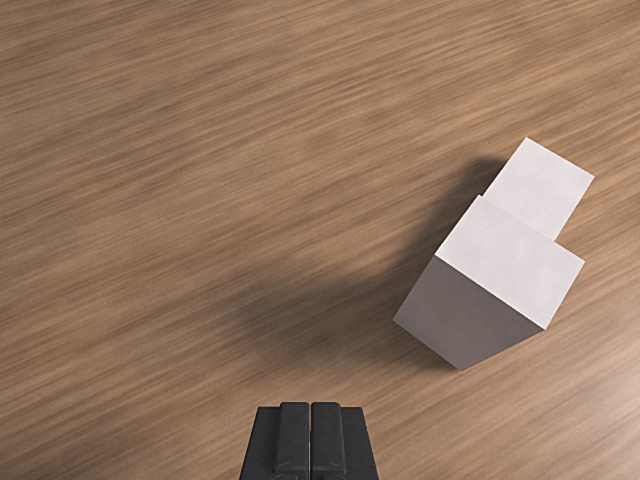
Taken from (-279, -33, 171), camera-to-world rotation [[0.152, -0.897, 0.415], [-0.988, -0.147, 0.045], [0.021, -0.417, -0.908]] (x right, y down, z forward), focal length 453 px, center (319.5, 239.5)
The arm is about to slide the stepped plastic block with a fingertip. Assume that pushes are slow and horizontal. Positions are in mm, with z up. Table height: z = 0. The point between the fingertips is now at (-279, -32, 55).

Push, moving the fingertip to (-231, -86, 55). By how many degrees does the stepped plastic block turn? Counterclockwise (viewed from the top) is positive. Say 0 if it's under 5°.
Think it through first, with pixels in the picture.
The push goes from (309, 445) to (531, 290).
In the picture, it goes mostly right.
The center of mass is at (489, 260). Projected to the push's height, it's at (530, 218).
The push's line passes below the center of mass.
Pushing right, below the center of mass, turns it counterclockwise.
Answer: 18

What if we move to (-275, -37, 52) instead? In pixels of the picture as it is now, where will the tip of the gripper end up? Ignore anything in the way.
(331, 431)

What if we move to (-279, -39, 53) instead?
(338, 450)
